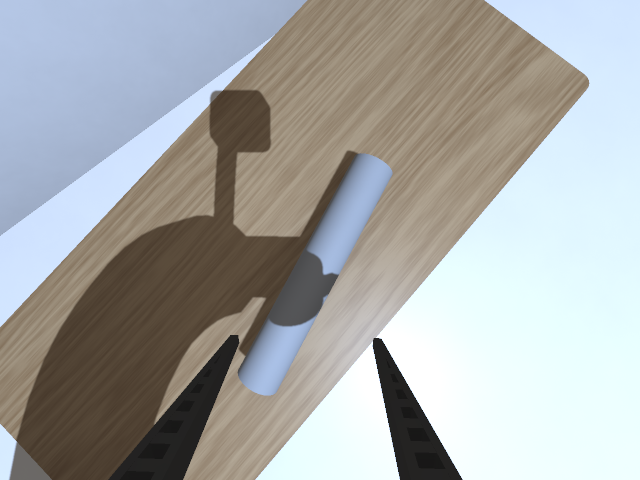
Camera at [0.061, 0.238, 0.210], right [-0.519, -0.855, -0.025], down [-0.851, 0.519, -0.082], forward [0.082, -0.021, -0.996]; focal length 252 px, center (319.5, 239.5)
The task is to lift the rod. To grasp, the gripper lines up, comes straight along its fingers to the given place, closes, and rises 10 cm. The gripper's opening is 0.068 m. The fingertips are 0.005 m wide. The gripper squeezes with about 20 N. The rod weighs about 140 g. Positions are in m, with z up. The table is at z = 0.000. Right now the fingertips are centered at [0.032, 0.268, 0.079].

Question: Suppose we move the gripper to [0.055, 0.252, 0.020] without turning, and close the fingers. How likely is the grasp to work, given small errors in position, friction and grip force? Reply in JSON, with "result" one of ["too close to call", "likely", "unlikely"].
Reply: {"result": "too close to call"}

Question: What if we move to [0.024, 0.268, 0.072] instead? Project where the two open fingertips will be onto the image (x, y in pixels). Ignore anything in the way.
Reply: [251, 348] and [379, 351]

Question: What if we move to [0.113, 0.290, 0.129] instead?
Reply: [15, 208] and [214, 210]
